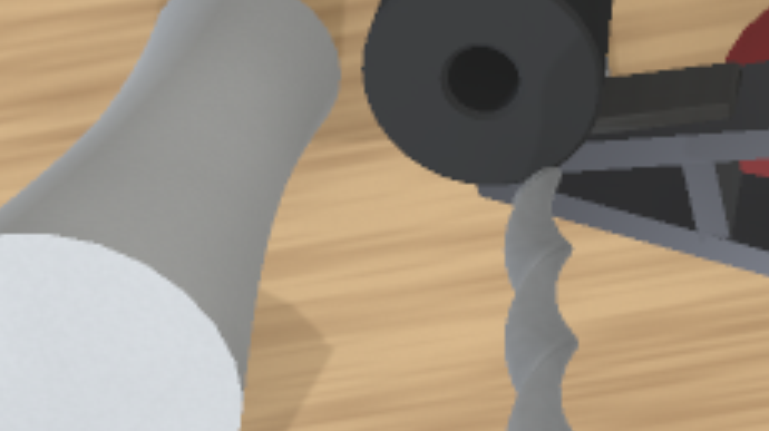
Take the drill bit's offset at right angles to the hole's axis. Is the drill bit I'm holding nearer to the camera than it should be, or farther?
It's farther than it should be.
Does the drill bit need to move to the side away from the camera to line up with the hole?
No
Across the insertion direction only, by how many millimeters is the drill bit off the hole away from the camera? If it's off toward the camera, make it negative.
+7 mm
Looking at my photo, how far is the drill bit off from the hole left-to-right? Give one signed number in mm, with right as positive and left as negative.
+5 mm
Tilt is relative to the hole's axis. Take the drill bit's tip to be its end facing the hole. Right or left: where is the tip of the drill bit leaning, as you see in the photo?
left
